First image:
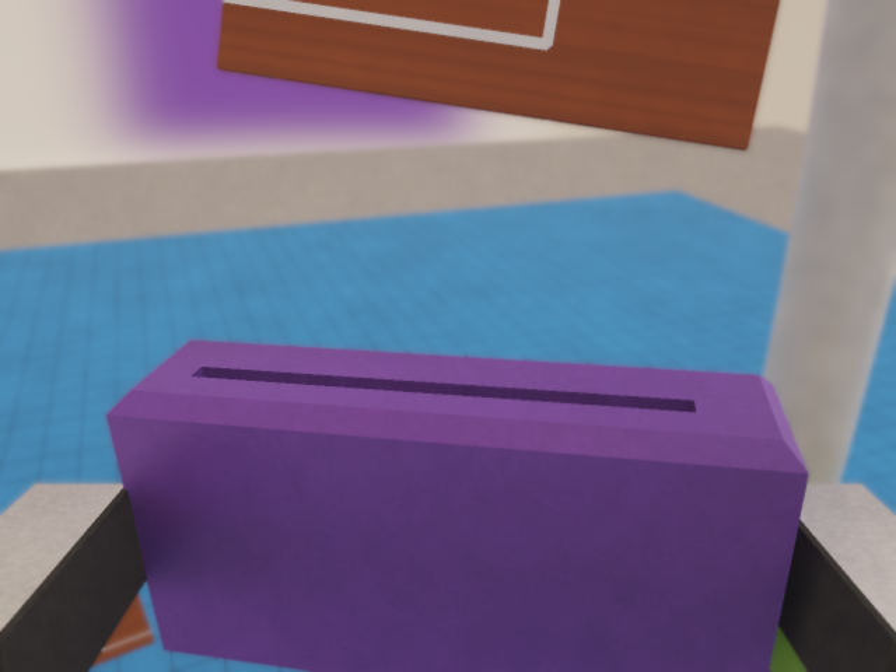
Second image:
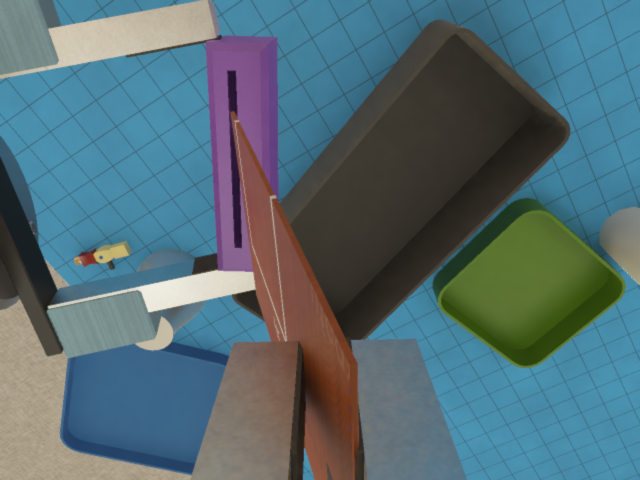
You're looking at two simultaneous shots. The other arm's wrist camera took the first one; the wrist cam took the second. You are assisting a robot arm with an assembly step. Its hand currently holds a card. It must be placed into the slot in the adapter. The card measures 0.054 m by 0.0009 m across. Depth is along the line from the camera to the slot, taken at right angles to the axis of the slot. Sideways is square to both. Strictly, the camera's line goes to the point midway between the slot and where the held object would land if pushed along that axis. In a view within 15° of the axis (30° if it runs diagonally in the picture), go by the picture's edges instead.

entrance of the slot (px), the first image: (430, 387)
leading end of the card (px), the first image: (477, 110)
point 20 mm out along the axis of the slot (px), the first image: (423, 208)
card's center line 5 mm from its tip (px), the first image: (485, 58)
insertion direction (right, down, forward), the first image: [0.03, 0.91, 0.41]
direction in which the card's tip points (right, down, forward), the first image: [-0.16, 0.97, 0.16]
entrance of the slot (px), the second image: (235, 165)
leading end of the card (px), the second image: (246, 211)
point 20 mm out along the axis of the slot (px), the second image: (224, 185)
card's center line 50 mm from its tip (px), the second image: (291, 336)
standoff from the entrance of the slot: 28.4 mm
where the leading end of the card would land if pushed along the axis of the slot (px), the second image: (257, 179)
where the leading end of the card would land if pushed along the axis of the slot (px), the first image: (479, 362)

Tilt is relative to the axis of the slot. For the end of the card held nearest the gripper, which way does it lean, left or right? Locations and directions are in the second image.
right

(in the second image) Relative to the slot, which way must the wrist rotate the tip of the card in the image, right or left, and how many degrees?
Right, 18.2 degrees

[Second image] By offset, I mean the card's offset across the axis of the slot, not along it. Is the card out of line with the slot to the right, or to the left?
right

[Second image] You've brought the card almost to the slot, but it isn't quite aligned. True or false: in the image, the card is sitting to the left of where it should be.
False

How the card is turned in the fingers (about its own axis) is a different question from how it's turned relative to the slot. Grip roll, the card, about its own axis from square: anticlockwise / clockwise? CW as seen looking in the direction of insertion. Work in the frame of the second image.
anticlockwise

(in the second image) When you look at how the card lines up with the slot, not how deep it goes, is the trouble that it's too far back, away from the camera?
Yes

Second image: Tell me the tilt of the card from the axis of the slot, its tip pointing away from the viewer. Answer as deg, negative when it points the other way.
0.0

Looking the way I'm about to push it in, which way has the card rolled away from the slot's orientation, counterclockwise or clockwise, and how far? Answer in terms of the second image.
Counterclockwise, 5.5°.

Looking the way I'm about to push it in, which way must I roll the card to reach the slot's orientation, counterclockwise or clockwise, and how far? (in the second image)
Clockwise, 5.5°.

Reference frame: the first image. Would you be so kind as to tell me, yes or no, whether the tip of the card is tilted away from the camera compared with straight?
No

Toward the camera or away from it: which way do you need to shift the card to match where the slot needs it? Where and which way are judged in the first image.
Toward
